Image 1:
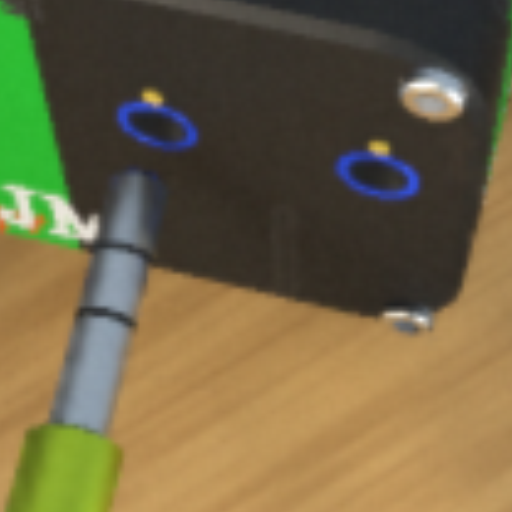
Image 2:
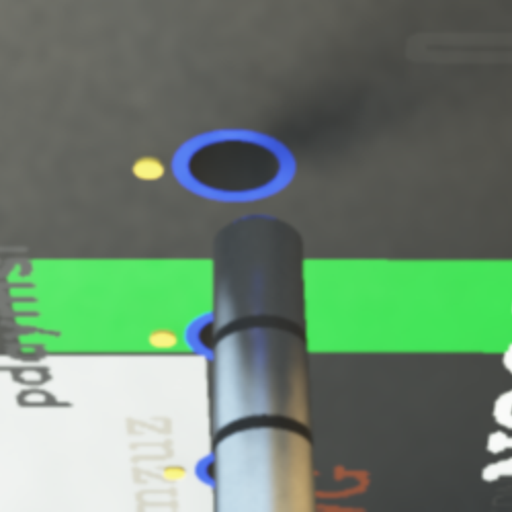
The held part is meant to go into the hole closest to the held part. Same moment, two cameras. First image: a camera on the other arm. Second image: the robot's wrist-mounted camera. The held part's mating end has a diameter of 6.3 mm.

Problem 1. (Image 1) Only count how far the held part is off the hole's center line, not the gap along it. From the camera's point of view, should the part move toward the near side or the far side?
Toward the near side.
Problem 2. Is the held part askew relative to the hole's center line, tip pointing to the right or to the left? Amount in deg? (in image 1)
Left, 5°
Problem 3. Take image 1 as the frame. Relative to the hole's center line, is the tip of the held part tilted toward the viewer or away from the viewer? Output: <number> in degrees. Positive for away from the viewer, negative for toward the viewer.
-1
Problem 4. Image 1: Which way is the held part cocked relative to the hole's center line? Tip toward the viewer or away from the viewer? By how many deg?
Toward, 1°
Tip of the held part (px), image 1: (141, 178)
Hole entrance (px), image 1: (157, 125)
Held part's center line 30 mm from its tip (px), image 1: (74, 444)
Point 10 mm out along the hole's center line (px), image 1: (129, 205)
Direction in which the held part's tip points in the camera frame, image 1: [0.19, -0.87, 0.46]
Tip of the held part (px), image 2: (257, 234)
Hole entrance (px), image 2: (234, 166)
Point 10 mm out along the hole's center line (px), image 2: (230, 286)
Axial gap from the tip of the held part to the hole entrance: 6 mm
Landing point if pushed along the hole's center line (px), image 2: (258, 167)
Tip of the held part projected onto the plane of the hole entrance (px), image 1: (157, 133)
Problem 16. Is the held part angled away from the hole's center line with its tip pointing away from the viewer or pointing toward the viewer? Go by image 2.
Away
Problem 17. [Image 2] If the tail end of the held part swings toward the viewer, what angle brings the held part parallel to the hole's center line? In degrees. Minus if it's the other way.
-5
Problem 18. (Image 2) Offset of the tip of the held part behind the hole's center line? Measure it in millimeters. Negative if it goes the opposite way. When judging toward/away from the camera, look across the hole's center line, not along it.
0
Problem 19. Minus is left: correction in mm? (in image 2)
-2 mm
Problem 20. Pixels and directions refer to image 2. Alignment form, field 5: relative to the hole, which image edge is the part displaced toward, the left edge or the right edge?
Right edge
